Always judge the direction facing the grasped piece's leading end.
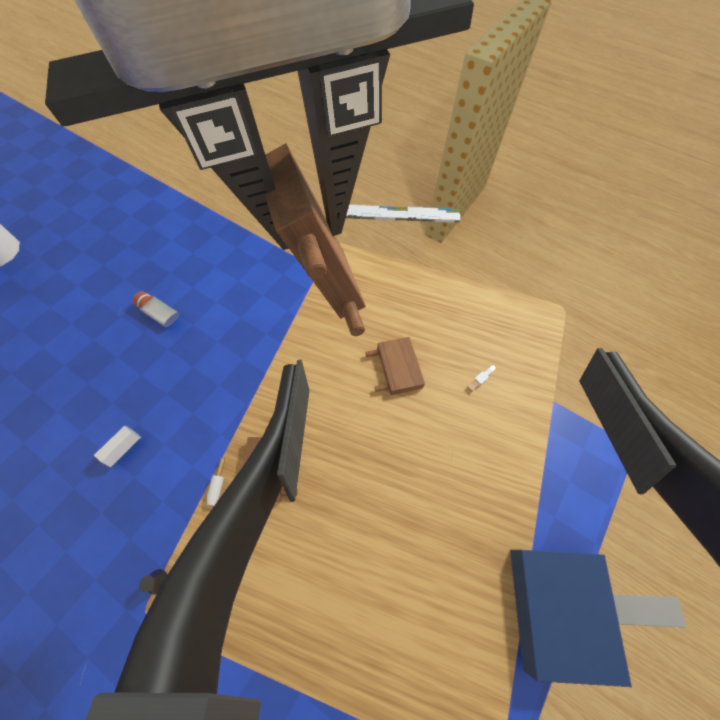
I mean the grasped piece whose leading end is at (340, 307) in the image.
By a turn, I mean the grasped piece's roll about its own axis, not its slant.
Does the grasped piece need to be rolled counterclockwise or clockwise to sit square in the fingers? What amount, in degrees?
Clockwise, 15°
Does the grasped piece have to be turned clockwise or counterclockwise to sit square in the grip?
Clockwise
